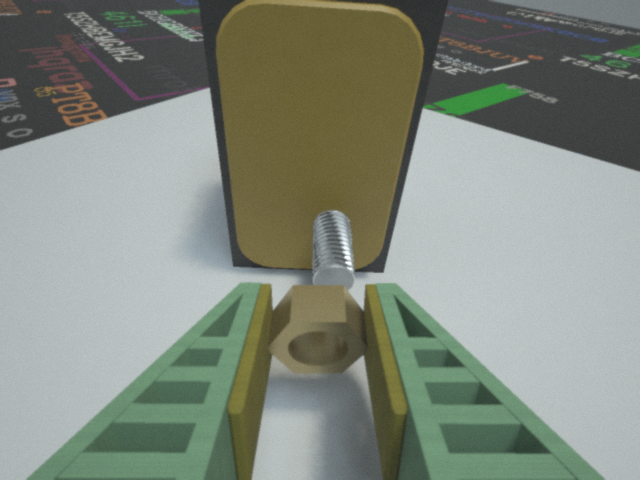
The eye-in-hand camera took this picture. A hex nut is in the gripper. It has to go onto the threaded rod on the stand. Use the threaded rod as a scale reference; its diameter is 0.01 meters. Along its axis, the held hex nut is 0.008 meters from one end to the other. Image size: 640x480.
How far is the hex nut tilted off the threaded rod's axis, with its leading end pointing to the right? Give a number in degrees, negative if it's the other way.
0
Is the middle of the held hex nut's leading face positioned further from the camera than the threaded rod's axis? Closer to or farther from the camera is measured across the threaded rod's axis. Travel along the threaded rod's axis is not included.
no
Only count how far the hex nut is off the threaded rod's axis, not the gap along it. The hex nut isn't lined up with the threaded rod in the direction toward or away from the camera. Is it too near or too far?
Too near
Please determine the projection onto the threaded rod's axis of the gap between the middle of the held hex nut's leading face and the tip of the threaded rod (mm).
11.8
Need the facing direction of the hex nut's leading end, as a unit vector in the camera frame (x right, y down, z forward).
[0.00, -0.65, 0.76]
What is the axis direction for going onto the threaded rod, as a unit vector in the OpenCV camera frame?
[0.00, -0.65, 0.76]
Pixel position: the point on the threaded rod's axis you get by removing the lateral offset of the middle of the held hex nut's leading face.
x=335, y=323
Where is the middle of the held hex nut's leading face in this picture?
x=318, y=311
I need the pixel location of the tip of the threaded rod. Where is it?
x=333, y=281
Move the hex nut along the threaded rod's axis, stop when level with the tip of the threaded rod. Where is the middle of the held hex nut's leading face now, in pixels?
x=318, y=269
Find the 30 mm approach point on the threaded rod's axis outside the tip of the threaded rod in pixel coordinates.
x=339, y=414
